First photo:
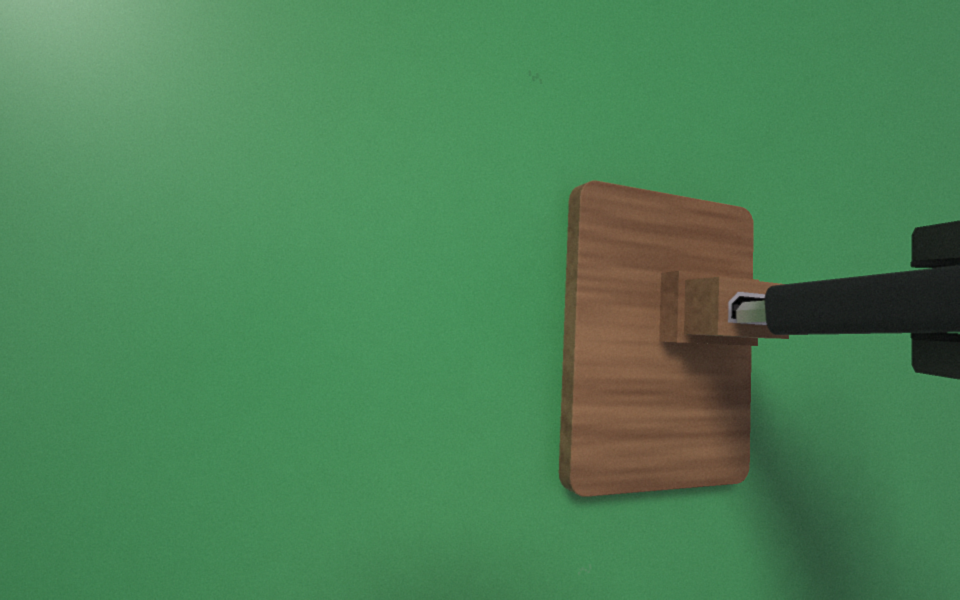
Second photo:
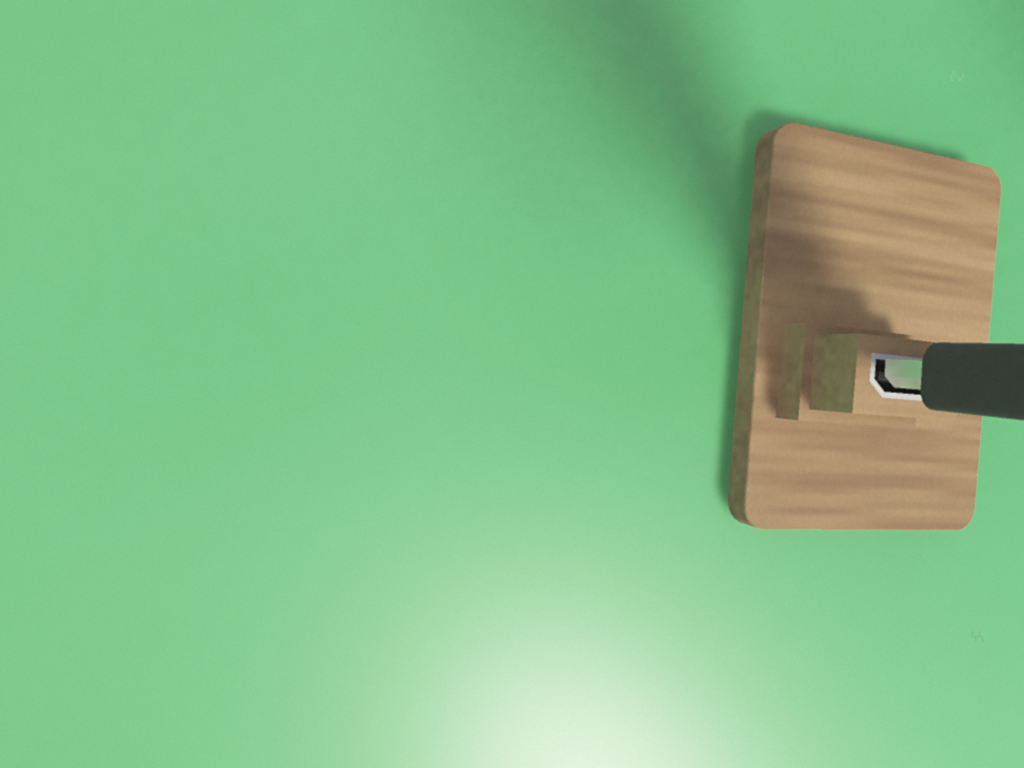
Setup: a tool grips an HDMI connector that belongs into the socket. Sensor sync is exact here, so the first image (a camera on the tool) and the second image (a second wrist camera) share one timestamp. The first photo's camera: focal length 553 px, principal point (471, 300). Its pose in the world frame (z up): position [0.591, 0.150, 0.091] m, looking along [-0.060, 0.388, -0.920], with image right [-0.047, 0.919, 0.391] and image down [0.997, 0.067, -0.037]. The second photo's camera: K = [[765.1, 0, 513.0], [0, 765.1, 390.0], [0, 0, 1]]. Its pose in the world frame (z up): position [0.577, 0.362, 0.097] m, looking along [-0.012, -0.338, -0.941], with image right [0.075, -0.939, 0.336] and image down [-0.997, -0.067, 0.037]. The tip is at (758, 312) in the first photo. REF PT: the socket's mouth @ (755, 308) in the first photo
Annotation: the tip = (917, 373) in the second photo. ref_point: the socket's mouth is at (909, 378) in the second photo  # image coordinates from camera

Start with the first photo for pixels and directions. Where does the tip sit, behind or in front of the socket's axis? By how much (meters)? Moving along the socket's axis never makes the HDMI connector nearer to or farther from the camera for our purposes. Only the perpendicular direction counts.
in front, 0.0005 m

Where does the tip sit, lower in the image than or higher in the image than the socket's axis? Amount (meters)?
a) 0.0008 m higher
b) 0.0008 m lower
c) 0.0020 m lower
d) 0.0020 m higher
b

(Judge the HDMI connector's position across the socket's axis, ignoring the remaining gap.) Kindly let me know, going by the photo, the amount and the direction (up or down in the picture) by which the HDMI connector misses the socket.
Down, 0.8 mm

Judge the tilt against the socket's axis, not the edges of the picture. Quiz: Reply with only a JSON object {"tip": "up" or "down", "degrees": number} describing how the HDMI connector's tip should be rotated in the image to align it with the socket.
{"tip": "up", "degrees": 2.1}

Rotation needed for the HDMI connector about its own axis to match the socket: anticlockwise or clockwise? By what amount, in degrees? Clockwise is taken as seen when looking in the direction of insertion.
clockwise, 3.8°

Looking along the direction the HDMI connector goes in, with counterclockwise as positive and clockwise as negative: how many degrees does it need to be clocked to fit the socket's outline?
-3.8°
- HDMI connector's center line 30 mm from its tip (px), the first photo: (906, 303)
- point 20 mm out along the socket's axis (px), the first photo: (843, 306)
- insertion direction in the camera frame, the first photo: [-0.39, 0.04, 0.92]
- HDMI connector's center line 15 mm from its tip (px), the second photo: (1002, 378)
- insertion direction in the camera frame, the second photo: [-0.34, -0.04, 0.94]
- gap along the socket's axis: 0.0011 m
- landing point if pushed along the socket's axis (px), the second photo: (911, 373)
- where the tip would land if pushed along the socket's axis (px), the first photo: (753, 312)

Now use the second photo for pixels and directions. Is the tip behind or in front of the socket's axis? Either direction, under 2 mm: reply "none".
none
